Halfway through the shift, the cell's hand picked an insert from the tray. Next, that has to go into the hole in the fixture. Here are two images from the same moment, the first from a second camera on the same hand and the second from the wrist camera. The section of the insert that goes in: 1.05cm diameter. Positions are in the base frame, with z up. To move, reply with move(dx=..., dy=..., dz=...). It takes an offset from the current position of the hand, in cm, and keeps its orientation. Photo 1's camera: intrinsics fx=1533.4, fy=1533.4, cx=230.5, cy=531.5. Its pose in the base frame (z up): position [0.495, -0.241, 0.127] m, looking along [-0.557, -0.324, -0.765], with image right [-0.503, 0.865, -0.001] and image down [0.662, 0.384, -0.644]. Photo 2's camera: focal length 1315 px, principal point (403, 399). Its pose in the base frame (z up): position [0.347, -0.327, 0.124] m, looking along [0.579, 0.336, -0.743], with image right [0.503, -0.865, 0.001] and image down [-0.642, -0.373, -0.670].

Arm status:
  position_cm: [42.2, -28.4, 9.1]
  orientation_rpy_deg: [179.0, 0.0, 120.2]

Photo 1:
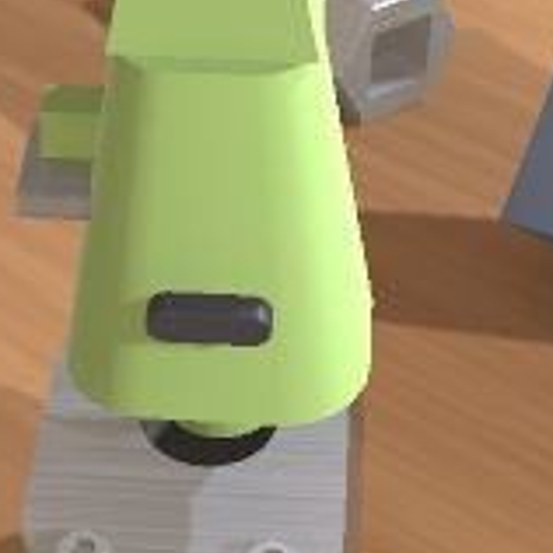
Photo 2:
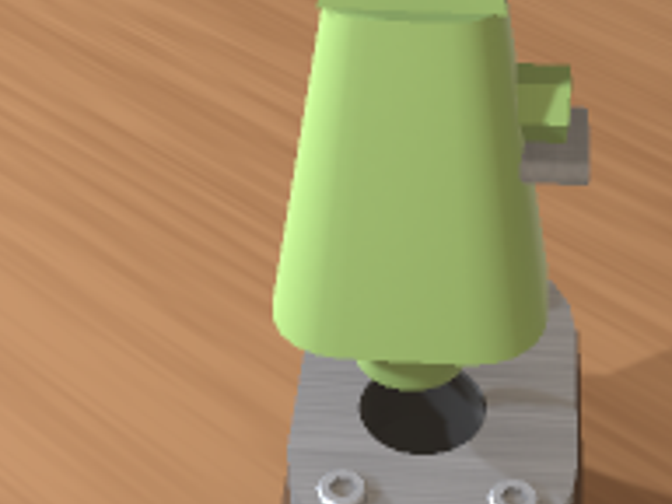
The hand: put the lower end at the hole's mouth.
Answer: move(dx=-0.1, dy=-0.2, dz=-0.5)
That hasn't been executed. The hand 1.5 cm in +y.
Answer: move(dx=0.0, dy=1.5, dz=0.0)
